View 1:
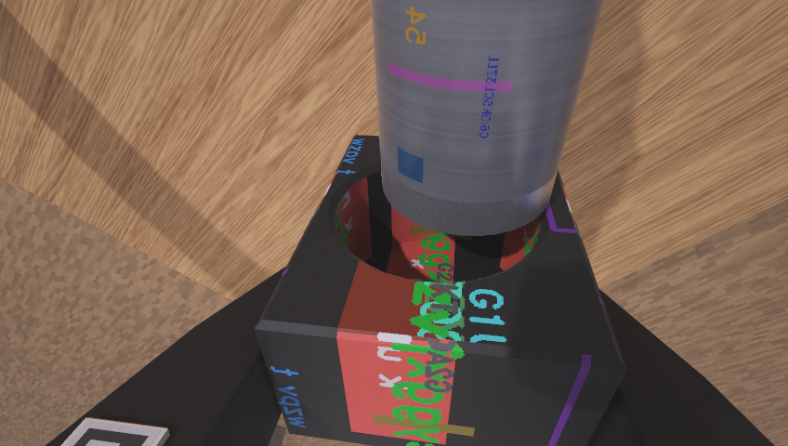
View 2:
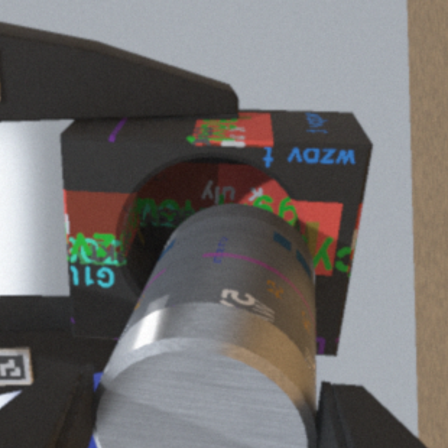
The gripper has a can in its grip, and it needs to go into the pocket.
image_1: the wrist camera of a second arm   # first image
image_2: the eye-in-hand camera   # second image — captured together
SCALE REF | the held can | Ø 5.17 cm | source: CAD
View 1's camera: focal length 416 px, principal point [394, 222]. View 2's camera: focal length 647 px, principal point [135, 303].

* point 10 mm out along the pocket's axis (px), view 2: [208, 259]
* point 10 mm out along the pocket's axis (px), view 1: [437, 176]
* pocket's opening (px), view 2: [209, 247]
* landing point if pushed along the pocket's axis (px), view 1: [463, 190]

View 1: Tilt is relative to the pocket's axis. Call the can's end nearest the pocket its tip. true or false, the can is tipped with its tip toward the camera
false

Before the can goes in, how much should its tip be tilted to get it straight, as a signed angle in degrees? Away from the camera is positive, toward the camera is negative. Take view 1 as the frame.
-5°
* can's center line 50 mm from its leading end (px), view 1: [481, 13]
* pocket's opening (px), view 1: [435, 205]
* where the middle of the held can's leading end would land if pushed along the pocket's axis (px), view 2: [236, 271]
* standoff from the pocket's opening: 2.1 mm
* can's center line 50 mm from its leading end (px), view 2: [218, 350]
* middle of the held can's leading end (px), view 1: [464, 184]

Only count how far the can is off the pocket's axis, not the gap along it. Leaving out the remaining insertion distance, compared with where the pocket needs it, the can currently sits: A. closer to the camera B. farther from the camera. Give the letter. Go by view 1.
B

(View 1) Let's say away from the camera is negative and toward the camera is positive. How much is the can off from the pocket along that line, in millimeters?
-9.6 mm
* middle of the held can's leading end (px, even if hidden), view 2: [236, 273]
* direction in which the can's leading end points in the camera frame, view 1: [0.03, 0.75, 0.66]

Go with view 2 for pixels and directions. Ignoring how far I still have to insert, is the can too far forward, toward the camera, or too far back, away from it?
It's too far back.

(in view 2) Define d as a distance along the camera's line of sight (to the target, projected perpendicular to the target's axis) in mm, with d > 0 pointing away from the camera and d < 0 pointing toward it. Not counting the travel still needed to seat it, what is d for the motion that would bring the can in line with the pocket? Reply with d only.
-8.0
